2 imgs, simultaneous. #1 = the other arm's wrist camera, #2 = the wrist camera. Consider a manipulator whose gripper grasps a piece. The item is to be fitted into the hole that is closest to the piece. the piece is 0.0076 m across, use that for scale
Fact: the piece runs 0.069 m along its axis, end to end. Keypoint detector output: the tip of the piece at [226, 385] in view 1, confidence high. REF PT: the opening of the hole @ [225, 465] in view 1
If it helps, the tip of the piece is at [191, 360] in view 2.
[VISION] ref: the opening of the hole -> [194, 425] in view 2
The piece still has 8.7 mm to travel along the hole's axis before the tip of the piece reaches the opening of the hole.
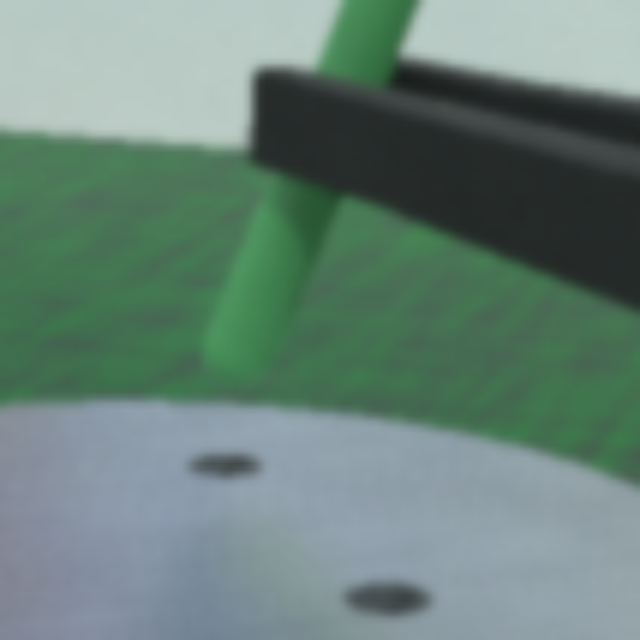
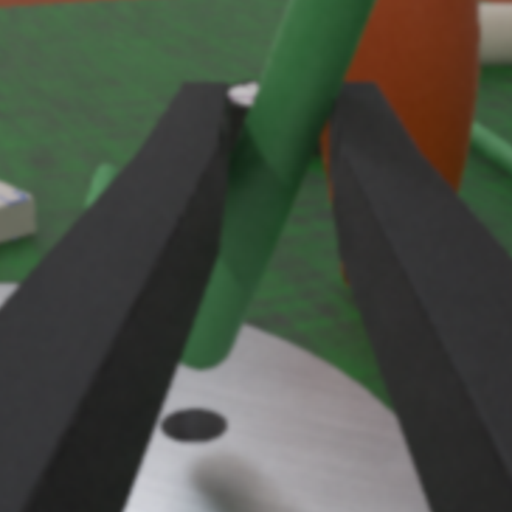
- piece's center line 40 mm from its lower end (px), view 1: [371, 24]
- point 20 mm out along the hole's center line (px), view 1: [228, 279]
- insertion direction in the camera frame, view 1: [-0.01, 1.00, 0.08]
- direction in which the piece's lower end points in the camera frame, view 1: [-0.37, 0.93, 0.00]
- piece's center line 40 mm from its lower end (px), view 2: [312, 53]
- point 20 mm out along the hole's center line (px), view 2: [189, 271]
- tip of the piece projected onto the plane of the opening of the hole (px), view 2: [193, 425]
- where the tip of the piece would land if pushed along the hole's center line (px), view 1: [225, 465]
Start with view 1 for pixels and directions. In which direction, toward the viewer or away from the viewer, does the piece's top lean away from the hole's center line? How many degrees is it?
away, 6°
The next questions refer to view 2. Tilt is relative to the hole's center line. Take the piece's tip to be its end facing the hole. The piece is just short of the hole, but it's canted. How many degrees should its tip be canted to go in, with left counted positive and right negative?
-18°
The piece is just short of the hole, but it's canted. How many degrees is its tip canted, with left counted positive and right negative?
+18°
